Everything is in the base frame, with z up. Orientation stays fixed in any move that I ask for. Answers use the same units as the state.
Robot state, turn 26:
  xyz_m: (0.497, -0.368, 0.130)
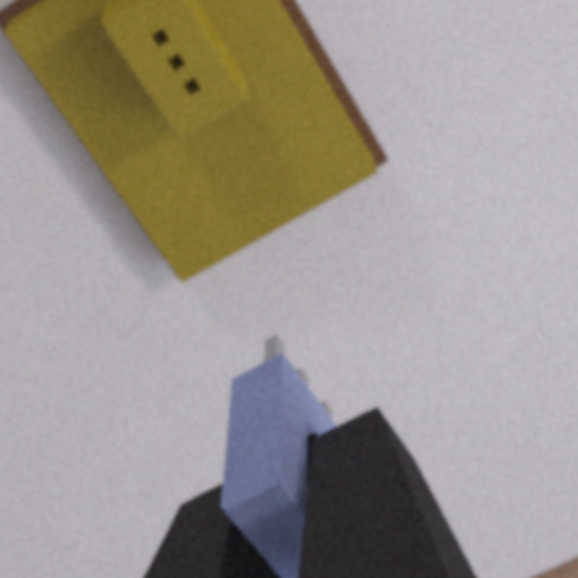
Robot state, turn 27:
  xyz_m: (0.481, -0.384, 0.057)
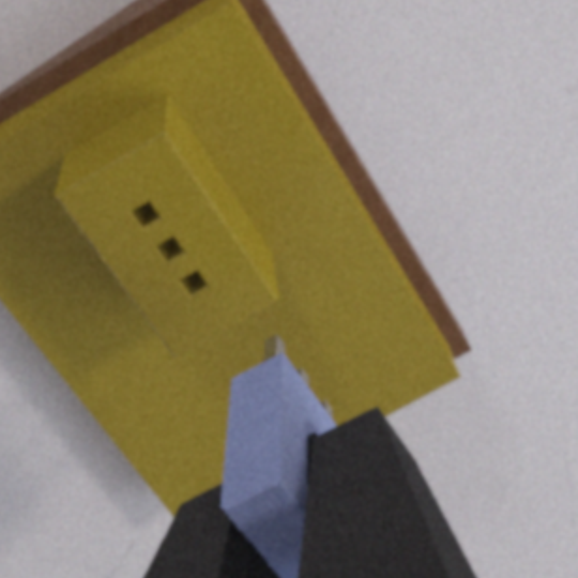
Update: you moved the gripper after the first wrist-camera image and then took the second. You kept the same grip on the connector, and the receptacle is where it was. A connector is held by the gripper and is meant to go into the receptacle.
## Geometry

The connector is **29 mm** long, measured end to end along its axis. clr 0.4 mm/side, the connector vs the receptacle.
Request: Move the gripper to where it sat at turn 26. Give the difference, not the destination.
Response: (0.016, 0.016, 0.073)
